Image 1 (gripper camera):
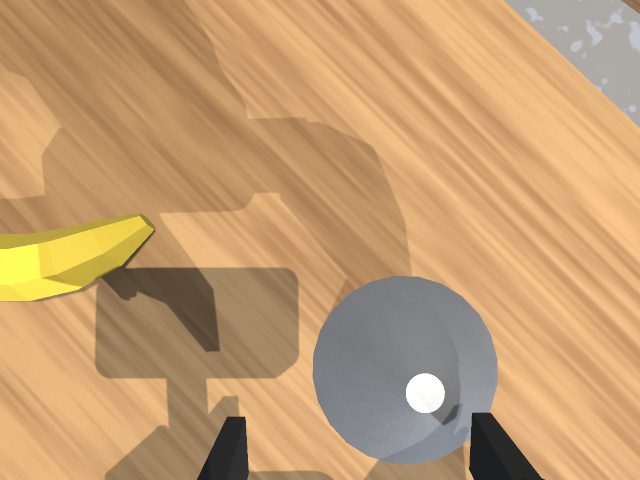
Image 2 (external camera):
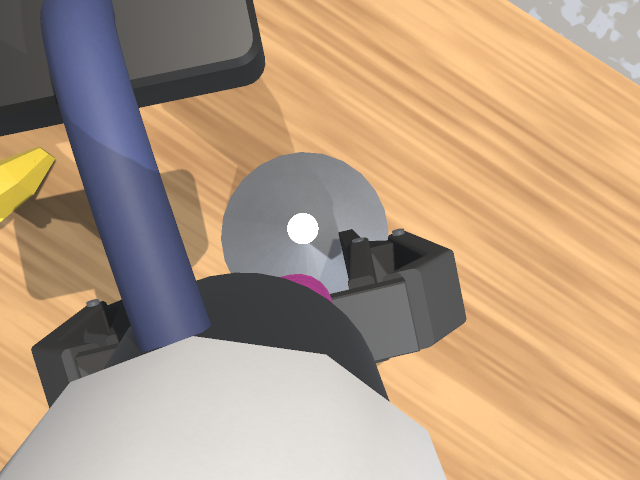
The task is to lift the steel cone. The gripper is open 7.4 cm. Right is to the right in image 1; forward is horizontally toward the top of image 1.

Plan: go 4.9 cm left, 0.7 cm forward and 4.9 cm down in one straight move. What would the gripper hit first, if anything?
The steel cone
